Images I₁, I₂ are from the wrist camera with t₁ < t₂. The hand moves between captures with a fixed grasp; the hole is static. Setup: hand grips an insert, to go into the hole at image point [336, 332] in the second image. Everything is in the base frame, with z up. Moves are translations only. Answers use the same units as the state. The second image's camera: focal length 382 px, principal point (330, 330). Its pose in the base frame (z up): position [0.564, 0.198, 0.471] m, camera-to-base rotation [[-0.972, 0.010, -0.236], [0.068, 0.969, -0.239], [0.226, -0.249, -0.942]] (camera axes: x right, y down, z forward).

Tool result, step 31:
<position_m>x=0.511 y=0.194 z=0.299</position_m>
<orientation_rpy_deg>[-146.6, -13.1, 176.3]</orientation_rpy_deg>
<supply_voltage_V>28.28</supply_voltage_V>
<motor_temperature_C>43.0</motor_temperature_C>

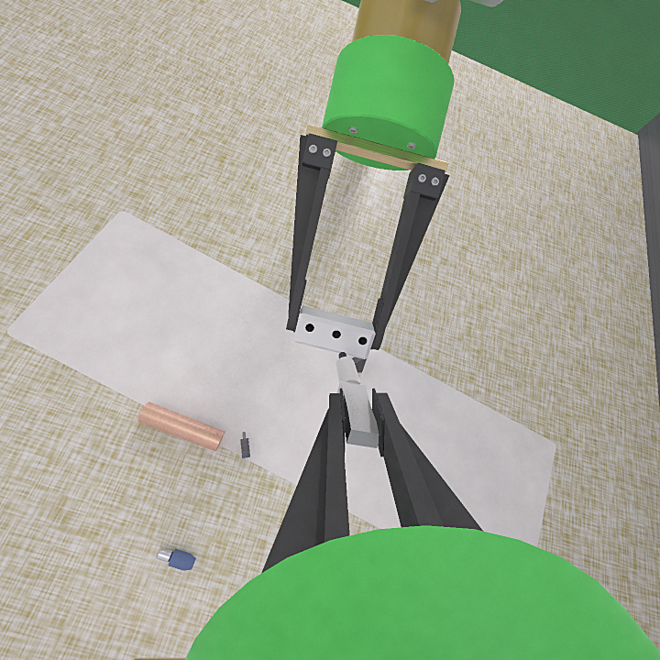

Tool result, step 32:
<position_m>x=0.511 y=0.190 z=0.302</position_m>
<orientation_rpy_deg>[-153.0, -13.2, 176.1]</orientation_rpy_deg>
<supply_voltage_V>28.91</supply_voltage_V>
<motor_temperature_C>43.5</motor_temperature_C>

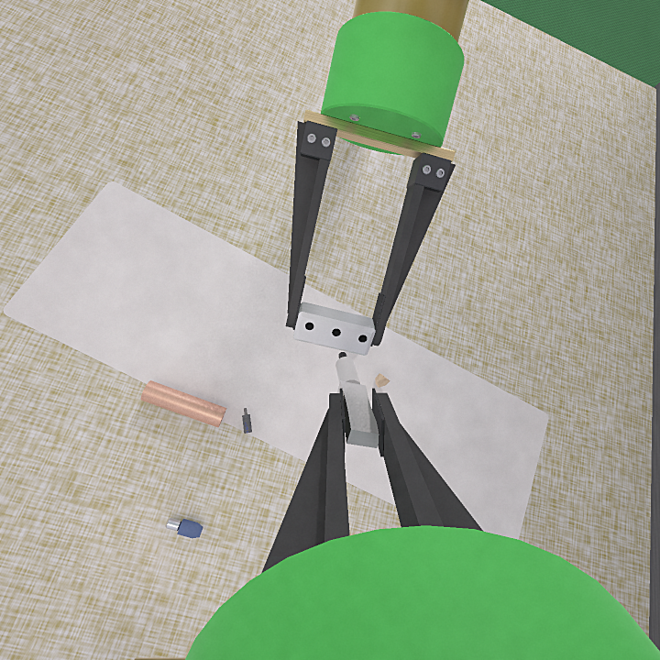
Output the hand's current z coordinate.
0.302 m
